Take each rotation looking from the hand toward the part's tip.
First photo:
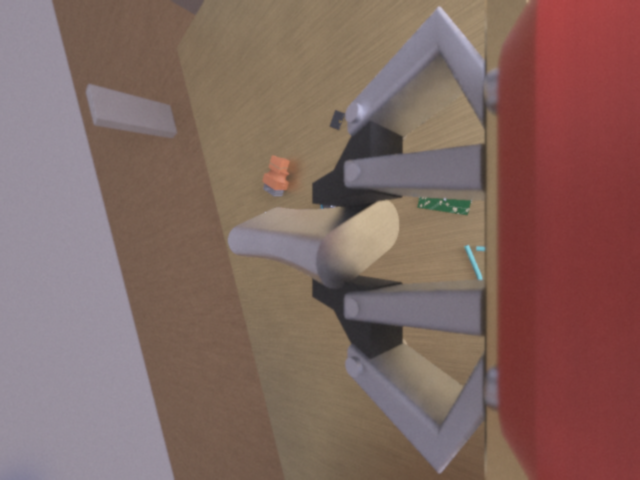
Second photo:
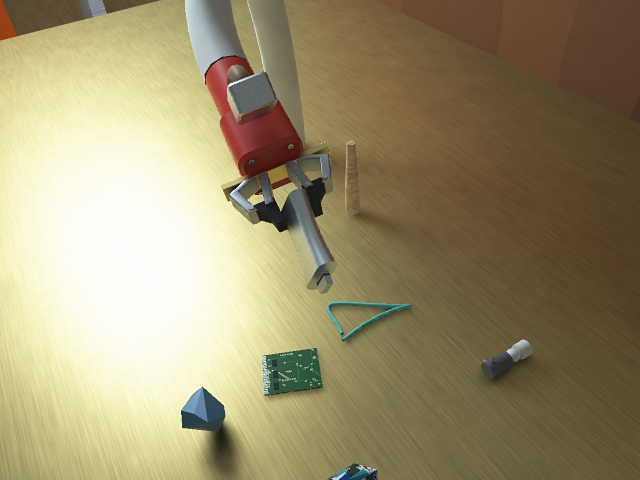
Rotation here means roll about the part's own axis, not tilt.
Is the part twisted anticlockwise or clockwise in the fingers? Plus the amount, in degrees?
Anticlockwise, 27°

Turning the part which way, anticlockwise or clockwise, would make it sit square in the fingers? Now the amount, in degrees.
Clockwise, 27°
